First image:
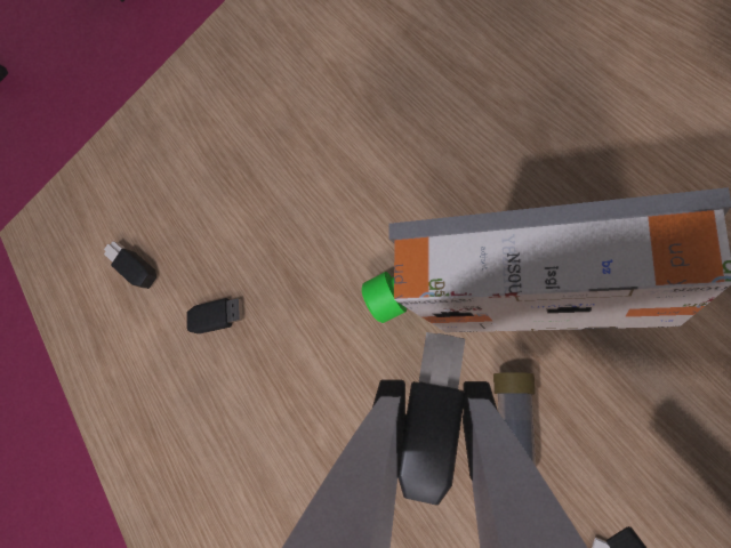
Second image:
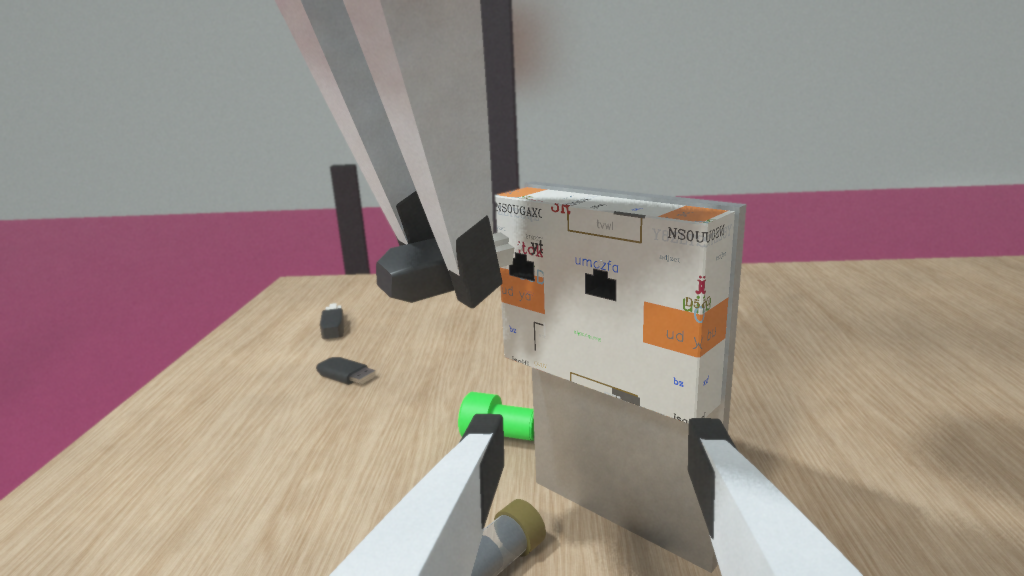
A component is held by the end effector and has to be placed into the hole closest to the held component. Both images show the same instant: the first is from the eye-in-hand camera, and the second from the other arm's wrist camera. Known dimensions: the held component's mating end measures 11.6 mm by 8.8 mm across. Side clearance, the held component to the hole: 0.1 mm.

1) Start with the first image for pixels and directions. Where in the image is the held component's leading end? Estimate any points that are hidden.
[445, 336]
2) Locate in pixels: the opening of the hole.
[453, 314]
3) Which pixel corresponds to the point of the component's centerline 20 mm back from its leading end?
[435, 402]
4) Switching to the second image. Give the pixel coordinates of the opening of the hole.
[521, 268]
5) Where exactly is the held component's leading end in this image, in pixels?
[503, 248]
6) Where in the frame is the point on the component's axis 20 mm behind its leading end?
[456, 261]
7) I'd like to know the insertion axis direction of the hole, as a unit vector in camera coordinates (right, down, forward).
[0.67, -0.28, 0.69]
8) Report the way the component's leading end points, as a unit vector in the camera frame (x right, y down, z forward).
[0.78, -0.24, 0.58]
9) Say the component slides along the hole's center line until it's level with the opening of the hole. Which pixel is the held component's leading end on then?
[519, 243]
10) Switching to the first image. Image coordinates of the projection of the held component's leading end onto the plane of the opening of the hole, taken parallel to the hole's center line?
[445, 309]
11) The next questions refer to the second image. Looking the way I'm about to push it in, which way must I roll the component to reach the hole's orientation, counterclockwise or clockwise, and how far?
Counterclockwise, 14°.
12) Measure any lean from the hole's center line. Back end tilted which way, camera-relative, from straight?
Away from the camera.
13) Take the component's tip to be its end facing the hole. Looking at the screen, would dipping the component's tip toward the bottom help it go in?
No
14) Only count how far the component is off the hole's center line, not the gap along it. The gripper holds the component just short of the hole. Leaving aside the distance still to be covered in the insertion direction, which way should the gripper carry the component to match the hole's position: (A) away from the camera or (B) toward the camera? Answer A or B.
A
